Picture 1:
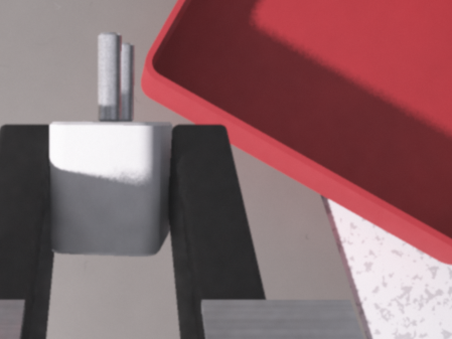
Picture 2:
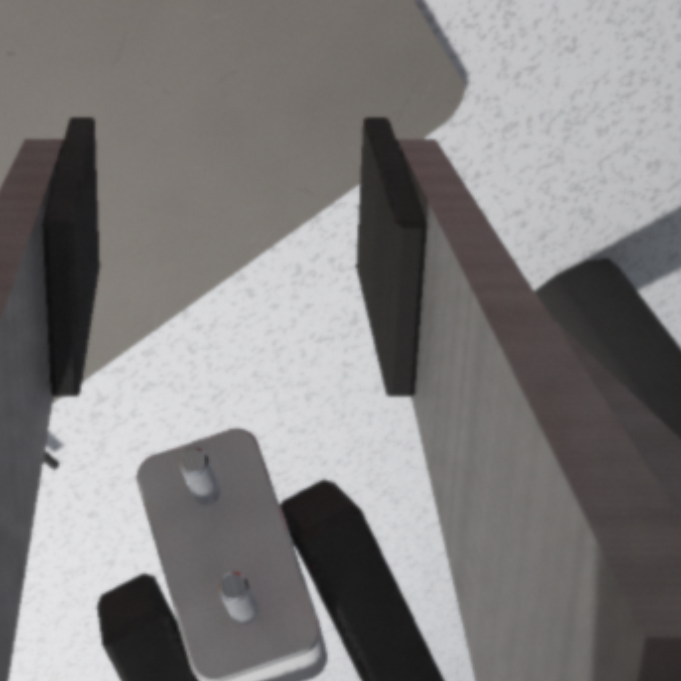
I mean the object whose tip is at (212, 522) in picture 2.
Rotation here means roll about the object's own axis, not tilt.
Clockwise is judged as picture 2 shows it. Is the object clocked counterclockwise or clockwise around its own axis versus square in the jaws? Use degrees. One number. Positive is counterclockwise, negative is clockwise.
-9

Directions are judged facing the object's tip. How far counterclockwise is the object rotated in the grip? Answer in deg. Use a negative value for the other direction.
-9
